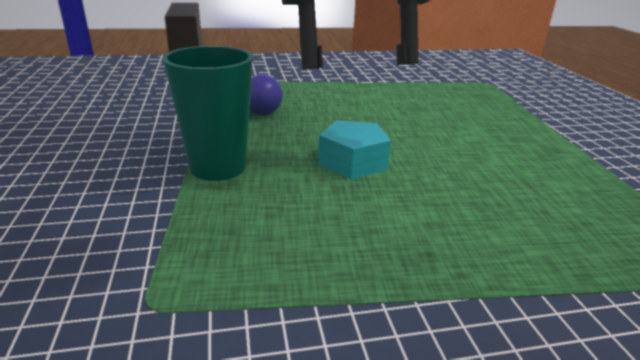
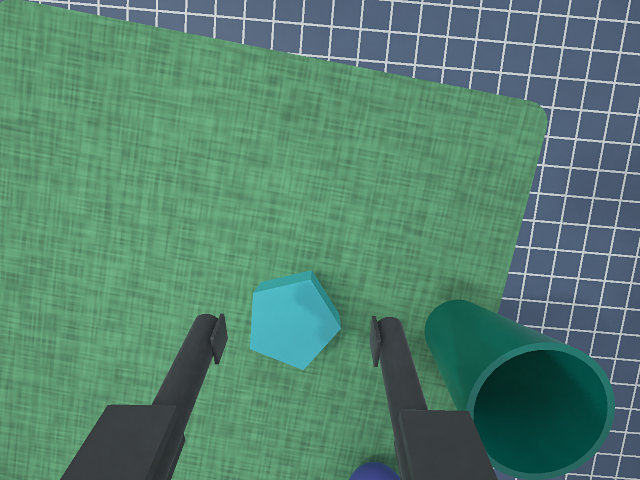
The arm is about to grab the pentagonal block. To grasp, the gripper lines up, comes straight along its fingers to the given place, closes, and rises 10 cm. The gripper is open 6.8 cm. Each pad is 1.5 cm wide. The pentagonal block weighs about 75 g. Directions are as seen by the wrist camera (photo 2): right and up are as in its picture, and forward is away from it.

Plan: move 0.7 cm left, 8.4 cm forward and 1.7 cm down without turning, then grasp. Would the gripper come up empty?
No.

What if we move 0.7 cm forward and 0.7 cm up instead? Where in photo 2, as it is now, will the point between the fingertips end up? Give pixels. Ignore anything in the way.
[299, 308]

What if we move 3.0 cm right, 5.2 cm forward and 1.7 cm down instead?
[352, 332]
